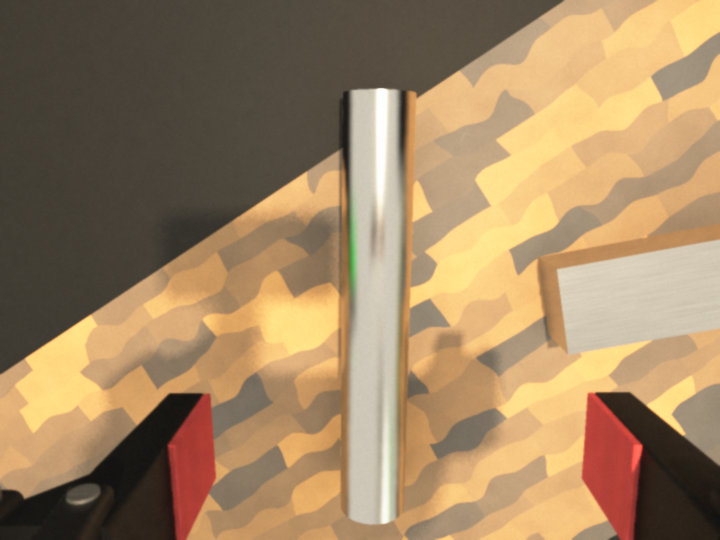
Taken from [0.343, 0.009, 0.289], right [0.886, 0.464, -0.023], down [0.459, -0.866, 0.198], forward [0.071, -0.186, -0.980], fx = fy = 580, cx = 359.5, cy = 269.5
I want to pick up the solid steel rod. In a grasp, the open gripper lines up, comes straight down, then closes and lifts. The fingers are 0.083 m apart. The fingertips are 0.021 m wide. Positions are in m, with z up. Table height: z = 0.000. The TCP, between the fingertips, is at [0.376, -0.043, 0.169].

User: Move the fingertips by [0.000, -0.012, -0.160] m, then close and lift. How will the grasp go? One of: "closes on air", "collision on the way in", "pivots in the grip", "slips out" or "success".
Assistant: success

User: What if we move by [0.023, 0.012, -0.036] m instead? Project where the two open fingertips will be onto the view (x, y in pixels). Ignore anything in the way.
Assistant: [336, 378] and [630, 377]

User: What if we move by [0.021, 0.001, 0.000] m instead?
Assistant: [297, 471] and [666, 471]
